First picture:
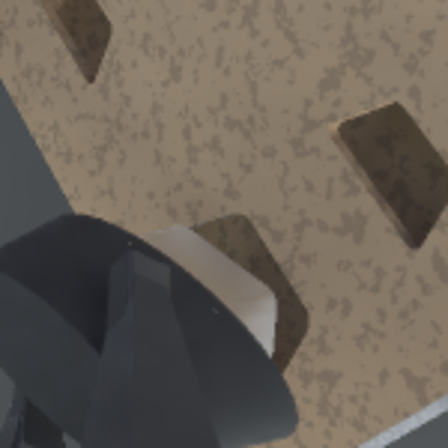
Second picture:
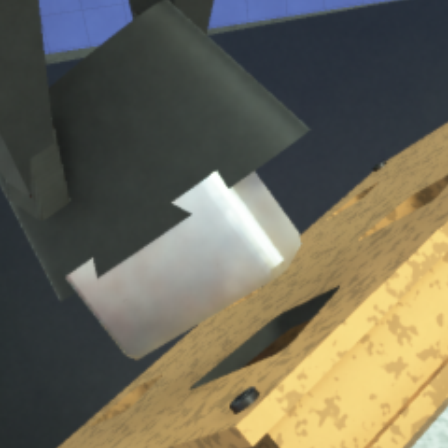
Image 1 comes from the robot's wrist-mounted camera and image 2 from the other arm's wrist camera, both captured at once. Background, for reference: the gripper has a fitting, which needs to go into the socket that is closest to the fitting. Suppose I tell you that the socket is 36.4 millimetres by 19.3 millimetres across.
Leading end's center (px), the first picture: (210, 298)
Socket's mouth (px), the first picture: (244, 291)
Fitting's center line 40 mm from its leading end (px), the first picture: (48, 359)
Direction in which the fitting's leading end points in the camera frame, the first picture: [0.63, -0.11, 0.77]
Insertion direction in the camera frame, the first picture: [0.67, -0.08, 0.74]
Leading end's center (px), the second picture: (229, 294)
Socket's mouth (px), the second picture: (269, 336)
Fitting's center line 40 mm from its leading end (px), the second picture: (71, 83)
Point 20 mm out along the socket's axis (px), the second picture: (190, 237)
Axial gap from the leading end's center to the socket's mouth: 9 mm
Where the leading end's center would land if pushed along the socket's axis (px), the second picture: (265, 339)
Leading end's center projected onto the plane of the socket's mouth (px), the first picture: (240, 289)
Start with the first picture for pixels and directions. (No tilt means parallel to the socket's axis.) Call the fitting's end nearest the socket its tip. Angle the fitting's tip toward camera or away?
toward
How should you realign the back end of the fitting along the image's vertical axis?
Tilt it up
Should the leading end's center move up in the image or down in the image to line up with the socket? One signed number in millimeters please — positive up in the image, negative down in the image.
0
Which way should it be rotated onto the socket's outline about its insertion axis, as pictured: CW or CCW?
CW
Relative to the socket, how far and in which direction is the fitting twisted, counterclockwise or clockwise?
It's twisted 23° counterclockwise.
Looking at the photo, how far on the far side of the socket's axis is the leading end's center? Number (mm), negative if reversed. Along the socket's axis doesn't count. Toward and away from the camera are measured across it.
+1
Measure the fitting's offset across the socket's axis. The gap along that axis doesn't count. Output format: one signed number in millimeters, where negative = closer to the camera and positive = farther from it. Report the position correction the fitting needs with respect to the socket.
-1
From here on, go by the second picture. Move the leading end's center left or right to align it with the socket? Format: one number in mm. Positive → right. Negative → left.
+1
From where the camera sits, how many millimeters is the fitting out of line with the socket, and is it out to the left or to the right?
1 mm, to the left
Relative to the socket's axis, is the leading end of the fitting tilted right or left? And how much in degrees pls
Left, 2°
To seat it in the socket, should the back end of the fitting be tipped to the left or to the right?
left
